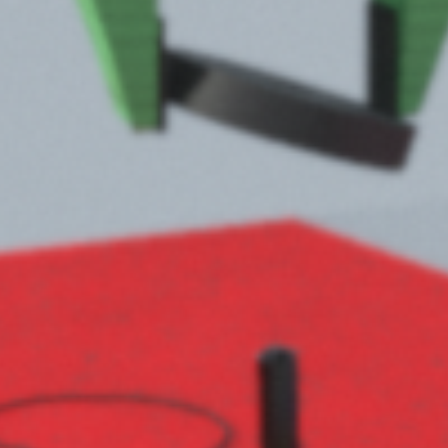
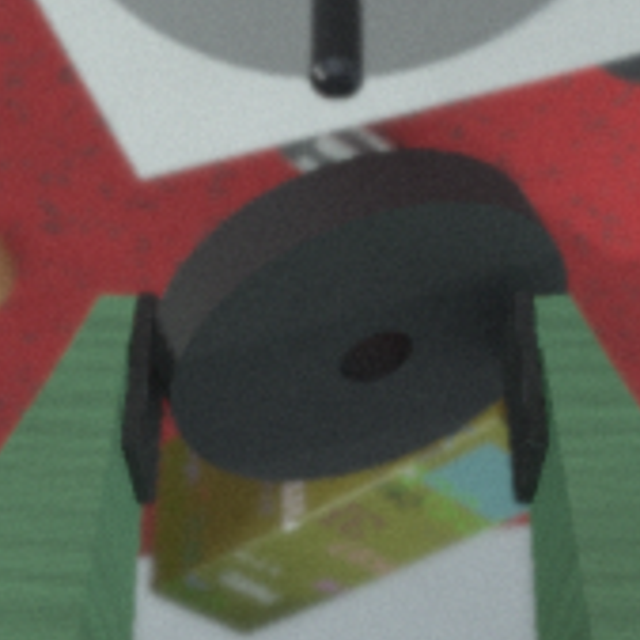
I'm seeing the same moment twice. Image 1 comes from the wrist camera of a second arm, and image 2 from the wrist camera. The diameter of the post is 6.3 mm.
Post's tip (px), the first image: x=277, y=347
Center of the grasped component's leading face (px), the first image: x=278, y=132
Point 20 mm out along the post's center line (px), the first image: x=273, y=215
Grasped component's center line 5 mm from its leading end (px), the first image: x=289, y=100
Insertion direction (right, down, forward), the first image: [0.00, 0.99, 0.17]
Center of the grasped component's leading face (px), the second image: x=350, y=300
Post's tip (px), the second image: x=336, y=86
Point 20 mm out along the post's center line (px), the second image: x=336, y=212
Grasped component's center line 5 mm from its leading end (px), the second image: x=369, y=340
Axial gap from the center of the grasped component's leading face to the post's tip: 32.2 mm
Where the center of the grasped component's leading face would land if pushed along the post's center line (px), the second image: x=348, y=84
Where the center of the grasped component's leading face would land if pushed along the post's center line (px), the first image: x=284, y=345
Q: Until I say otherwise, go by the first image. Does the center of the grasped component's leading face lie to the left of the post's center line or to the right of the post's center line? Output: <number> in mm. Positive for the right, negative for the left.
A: 1.1
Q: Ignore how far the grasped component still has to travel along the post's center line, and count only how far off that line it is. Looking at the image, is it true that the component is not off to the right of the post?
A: No
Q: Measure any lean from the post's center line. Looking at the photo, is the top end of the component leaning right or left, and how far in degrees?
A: Right, 19°
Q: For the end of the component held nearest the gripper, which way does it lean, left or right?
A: right
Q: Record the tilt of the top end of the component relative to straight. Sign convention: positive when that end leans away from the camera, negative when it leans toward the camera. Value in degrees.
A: 3°
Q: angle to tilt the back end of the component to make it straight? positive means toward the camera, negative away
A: +3°
